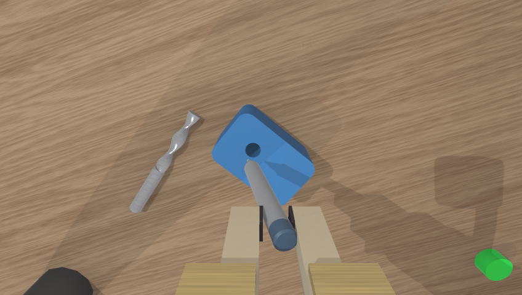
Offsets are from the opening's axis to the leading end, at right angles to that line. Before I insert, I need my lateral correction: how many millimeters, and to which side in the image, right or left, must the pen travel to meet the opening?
3 mm, right

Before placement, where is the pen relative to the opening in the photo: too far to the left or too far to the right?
It's too far to the left.

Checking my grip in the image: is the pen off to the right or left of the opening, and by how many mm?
Left, 3 mm

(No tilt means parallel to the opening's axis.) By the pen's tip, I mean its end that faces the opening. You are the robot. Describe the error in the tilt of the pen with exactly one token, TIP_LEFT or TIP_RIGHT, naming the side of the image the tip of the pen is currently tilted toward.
TIP_LEFT

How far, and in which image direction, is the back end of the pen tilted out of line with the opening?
11° to the right

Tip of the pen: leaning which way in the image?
Left

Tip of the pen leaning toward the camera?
No

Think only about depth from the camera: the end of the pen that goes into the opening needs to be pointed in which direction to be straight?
Toward the camera

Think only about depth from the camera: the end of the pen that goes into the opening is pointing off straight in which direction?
Away from the camera
